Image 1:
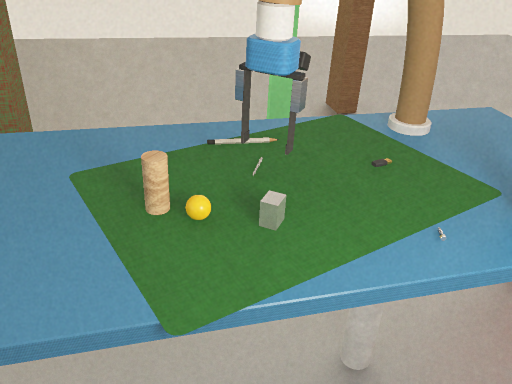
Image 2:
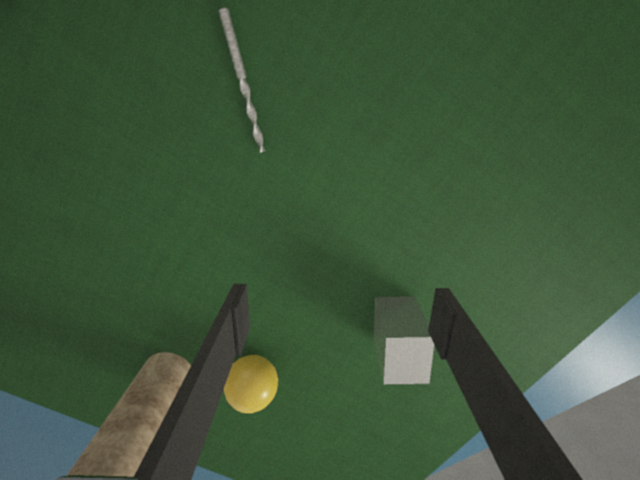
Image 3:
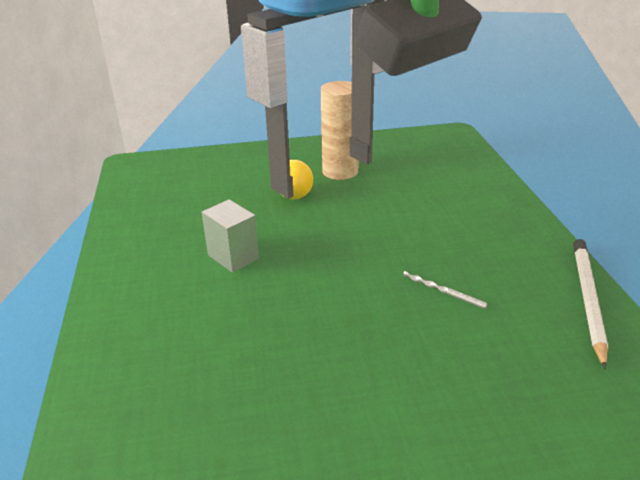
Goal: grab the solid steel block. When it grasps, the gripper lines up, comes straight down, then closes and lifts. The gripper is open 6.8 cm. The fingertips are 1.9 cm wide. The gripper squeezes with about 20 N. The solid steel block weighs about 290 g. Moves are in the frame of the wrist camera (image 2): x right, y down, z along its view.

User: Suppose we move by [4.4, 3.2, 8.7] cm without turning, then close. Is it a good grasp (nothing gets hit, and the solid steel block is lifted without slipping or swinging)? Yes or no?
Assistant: Yes

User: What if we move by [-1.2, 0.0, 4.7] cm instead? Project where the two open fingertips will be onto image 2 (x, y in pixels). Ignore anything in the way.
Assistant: [245, 287] and [376, 290]

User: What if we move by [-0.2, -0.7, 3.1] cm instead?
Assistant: [259, 278] and [404, 281]
